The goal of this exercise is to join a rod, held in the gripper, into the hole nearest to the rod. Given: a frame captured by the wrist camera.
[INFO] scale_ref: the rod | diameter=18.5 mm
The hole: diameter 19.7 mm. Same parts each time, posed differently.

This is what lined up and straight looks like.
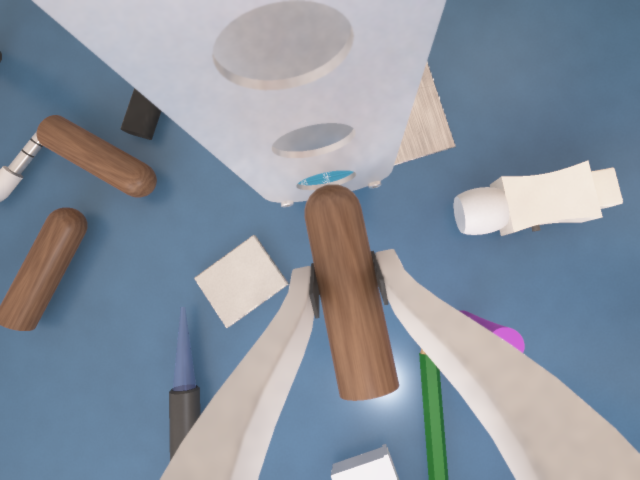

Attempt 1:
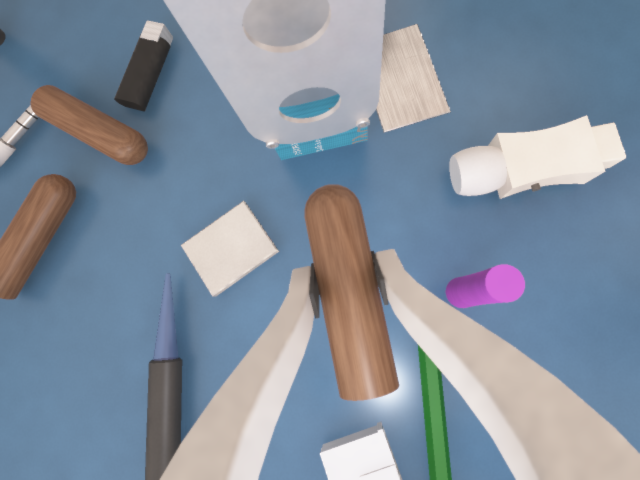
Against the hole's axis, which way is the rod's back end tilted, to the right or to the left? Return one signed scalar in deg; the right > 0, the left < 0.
0.0
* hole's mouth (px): (310, 106)
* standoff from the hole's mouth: 23 mm
